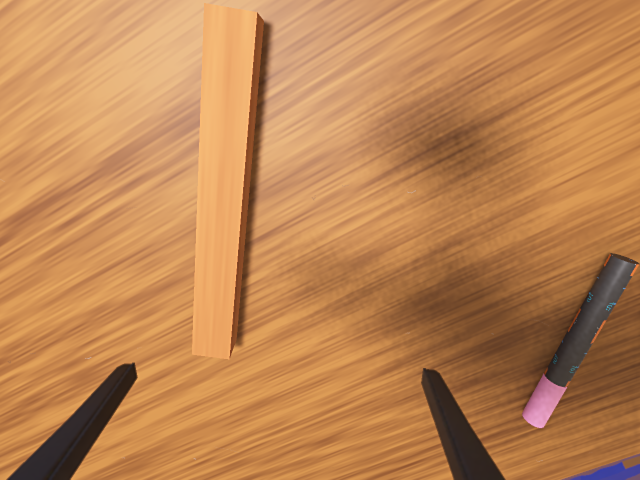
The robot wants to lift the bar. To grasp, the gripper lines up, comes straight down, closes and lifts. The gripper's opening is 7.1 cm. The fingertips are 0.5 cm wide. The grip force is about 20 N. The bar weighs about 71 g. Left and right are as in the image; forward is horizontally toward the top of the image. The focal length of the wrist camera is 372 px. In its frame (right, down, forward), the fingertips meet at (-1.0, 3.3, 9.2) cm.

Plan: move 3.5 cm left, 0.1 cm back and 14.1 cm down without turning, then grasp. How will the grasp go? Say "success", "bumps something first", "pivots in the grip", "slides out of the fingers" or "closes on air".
success

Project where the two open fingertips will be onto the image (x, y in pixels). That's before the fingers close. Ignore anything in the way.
(188, 209) and (305, 211)

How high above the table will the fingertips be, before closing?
1.3 cm
